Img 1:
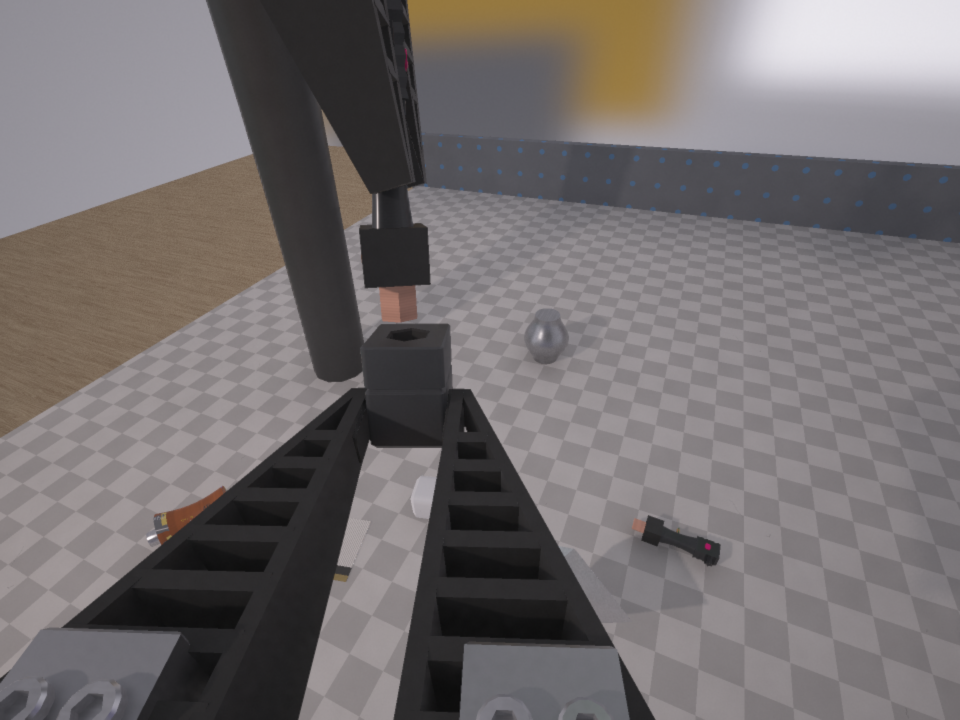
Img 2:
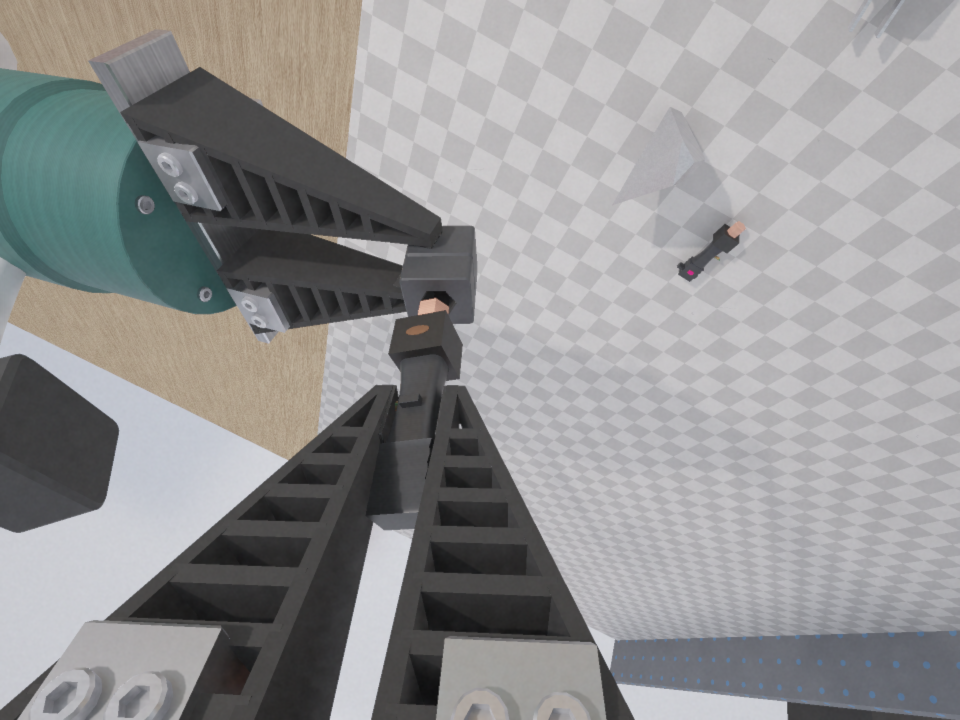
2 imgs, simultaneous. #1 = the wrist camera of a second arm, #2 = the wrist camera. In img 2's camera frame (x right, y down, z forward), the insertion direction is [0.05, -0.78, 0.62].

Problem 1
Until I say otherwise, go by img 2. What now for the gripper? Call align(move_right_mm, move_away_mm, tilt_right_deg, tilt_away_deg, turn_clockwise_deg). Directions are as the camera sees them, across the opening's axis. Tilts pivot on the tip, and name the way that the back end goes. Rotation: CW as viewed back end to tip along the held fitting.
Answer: align(0.9, 1.4, 0, 0, 14)
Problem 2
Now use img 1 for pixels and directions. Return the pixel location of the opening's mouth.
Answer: [408, 334]
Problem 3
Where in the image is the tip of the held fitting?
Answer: [399, 317]
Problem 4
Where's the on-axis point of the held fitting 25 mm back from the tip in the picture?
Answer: [390, 195]
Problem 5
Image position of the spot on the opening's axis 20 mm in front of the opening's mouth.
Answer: [401, 241]
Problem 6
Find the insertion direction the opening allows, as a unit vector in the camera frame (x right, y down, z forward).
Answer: [0.02, 0.94, 0.34]
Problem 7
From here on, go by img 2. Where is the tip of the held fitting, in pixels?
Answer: [433, 309]
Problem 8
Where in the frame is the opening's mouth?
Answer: [437, 303]
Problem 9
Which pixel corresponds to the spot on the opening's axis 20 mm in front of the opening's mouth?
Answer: [429, 360]
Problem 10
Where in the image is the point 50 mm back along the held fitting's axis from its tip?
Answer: [406, 490]
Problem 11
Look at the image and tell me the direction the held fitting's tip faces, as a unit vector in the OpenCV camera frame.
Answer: [0.05, -0.78, 0.62]
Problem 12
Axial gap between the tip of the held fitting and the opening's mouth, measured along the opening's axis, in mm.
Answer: 3.9 mm
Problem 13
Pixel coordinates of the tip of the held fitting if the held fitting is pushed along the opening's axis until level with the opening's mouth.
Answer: [435, 298]
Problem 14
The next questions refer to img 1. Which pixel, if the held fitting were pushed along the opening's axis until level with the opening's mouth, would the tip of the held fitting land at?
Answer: [400, 335]
